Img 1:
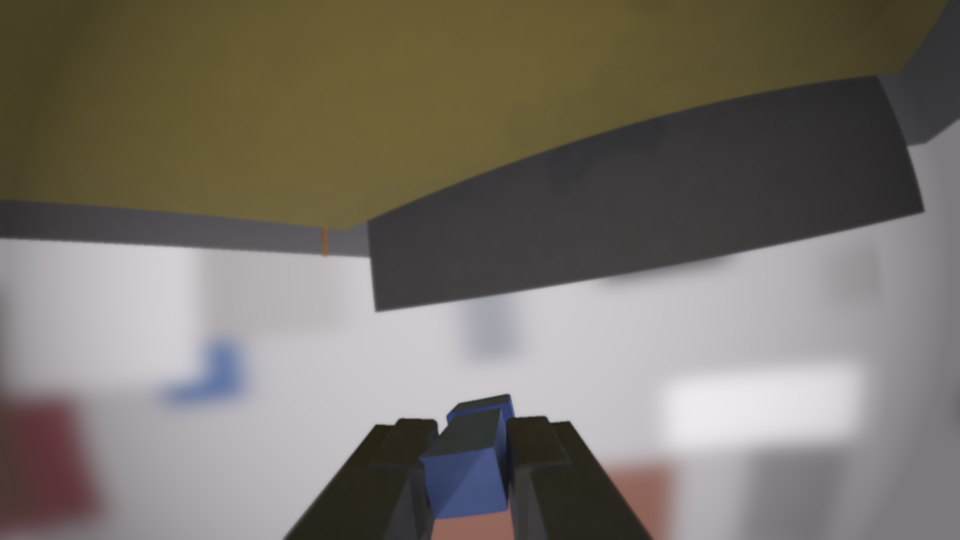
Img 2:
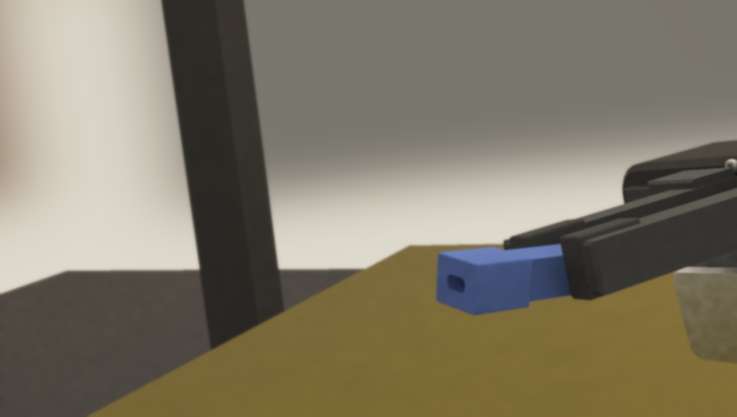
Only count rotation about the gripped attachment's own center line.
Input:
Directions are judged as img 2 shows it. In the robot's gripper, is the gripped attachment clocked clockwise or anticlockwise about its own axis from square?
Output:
clockwise

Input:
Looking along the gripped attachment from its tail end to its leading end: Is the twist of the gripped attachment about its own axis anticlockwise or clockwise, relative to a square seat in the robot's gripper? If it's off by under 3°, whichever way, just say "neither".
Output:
anticlockwise

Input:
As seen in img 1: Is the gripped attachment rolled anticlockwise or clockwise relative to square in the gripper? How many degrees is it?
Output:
anticlockwise, 10°
